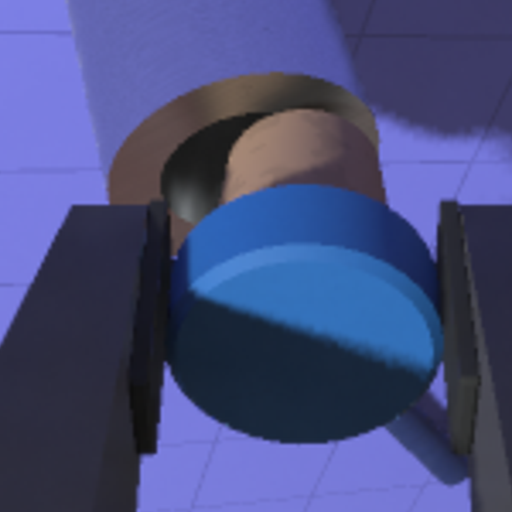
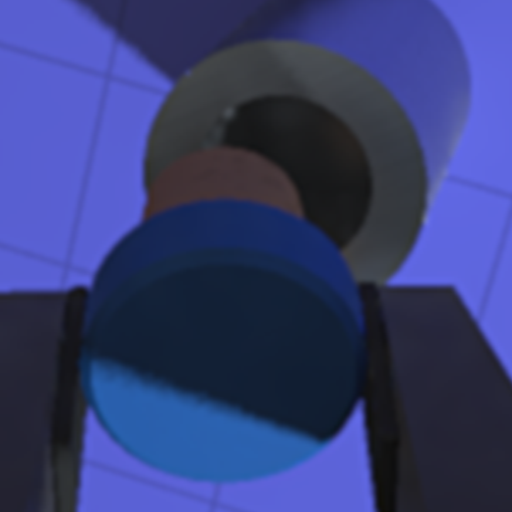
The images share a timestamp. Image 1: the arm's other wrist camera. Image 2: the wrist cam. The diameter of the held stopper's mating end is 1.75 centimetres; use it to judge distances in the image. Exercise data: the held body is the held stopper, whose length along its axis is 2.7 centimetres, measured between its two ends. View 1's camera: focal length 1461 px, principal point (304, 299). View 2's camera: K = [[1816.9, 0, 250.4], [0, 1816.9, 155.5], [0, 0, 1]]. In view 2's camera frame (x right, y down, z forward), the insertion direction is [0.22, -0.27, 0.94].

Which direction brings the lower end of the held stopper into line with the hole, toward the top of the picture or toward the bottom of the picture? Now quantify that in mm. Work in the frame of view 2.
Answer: 2.8 mm up
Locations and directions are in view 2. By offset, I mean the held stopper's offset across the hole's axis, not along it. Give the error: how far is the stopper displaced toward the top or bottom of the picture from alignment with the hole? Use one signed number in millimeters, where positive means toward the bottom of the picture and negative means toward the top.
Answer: +2.8 mm
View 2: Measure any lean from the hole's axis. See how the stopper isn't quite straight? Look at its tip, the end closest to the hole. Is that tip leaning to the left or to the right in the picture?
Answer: Left
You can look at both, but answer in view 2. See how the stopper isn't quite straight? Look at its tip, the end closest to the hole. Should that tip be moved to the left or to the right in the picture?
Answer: Right
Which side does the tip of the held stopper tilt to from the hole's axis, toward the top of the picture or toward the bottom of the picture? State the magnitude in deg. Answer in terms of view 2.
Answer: 13° up
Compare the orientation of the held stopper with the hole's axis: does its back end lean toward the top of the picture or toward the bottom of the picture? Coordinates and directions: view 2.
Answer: down
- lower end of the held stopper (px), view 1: (304, 172)
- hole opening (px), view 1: (245, 172)
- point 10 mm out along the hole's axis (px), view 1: (267, 247)
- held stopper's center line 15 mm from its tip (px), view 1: (304, 271)
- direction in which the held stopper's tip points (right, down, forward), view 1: [0.00, -0.68, 0.74]
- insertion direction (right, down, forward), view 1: [-0.24, -0.80, 0.56]
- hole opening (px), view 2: (283, 182)
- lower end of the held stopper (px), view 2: (222, 217)
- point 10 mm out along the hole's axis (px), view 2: (261, 213)
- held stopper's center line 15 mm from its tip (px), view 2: (223, 301)
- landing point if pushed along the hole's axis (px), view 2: (230, 206)
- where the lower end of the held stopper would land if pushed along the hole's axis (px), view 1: (295, 145)
